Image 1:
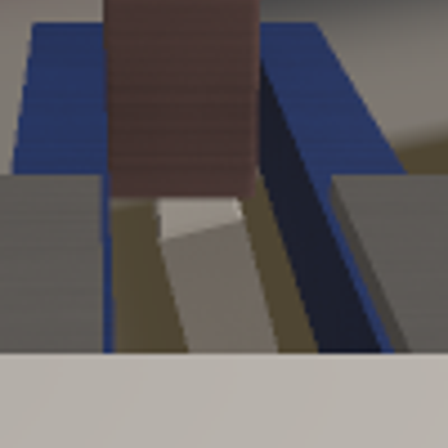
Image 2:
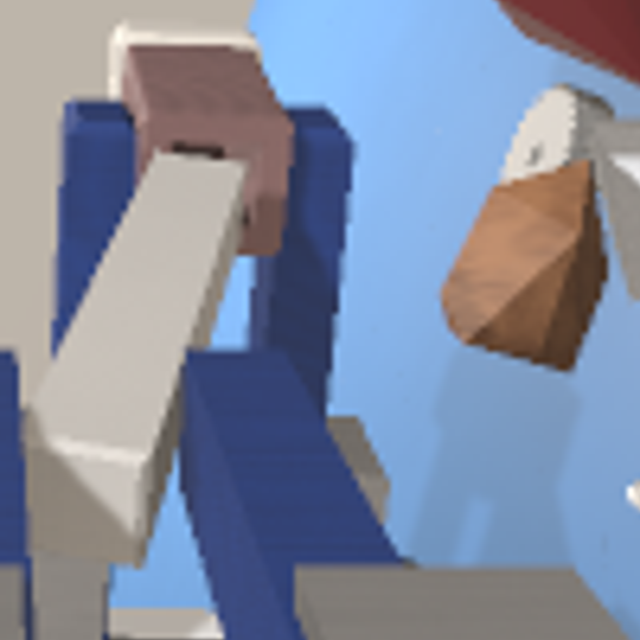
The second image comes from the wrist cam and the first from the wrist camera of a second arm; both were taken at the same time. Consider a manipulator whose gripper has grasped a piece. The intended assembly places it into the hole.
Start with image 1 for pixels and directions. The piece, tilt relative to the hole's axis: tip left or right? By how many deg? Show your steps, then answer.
Tip at (195, 204)
20 mm back along its center line: (225, 316)
If it were straight, that would be at (193, 319)
The difference has a component of 31.9 px right
At about 6.16 px/mm, that's 31.9 / 6.16 = 5.2 mm
Its back end leans asin(5.2 / 20) = 15° that way, so its tip points left
Answer: Left, 15°
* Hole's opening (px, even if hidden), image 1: (175, 166)
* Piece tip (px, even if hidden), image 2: (197, 197)
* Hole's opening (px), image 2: (213, 186)
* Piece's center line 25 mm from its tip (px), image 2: (171, 264)
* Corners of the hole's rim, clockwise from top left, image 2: (172, 143), (262, 146), (254, 229), (165, 226)
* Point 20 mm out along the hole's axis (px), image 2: (232, 239)
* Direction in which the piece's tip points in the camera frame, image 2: [0.26, -0.33, 0.91]
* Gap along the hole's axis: 7.0 mm
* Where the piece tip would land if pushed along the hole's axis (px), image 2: (192, 180)
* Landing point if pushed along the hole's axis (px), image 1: (195, 163)
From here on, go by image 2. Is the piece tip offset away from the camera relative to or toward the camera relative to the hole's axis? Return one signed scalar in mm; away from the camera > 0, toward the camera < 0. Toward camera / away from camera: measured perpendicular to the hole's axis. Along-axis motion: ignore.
-2.2
